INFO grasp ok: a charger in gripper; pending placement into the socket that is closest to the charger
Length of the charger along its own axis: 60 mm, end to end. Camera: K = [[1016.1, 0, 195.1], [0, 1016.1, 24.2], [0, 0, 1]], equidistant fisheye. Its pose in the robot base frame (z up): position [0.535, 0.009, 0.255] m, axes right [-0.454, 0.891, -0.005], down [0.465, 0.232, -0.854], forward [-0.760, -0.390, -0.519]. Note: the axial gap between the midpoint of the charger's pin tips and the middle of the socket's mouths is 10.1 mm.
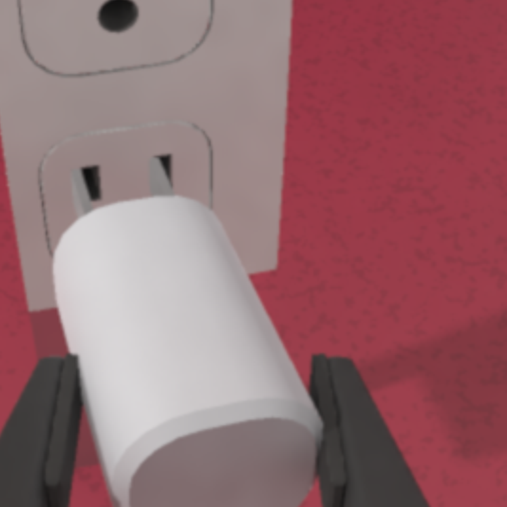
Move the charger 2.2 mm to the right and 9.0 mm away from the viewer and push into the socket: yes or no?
No. Swing the charger's back end 3° to the left and 5° away from the viewer, pivoting on its tip. Then make that move, and guide it straight in.
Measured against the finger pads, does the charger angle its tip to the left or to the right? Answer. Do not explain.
left
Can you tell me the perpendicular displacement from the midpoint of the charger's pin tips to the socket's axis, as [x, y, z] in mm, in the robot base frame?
[-2.4, 2.7, -8.6]
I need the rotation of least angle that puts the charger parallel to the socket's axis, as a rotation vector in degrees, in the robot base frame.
[-3, 4, -2]
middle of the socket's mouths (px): [128, 200]
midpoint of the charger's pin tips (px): [116, 204]
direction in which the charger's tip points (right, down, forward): [-0.27, -0.42, 0.87]
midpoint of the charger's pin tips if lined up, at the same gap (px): [139, 238]
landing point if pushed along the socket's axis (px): [105, 166]
